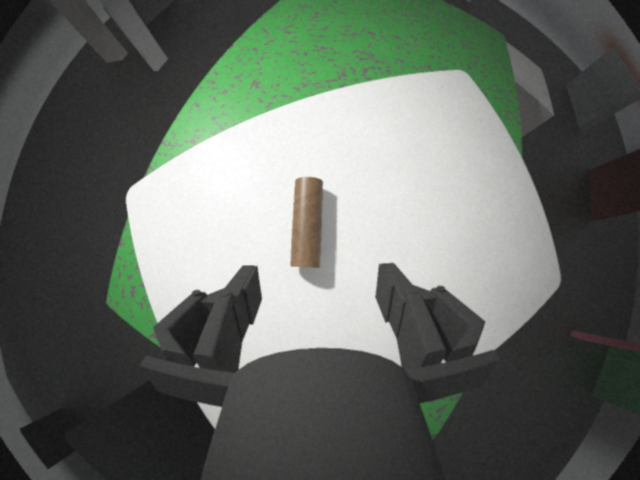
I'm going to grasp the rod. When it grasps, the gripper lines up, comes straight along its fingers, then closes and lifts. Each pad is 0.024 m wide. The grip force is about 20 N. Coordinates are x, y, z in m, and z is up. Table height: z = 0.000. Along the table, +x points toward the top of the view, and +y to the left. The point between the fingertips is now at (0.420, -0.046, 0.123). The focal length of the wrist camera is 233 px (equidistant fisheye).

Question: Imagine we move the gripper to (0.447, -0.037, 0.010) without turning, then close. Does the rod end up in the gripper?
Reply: Yes.
